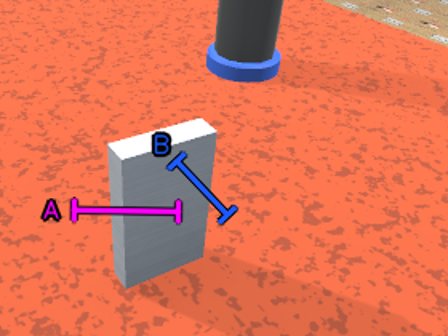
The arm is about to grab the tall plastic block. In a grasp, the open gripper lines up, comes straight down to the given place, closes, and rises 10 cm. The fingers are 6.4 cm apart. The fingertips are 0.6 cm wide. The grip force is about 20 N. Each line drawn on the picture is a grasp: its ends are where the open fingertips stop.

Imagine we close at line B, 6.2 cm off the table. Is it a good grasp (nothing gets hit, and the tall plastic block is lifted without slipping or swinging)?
Yes.
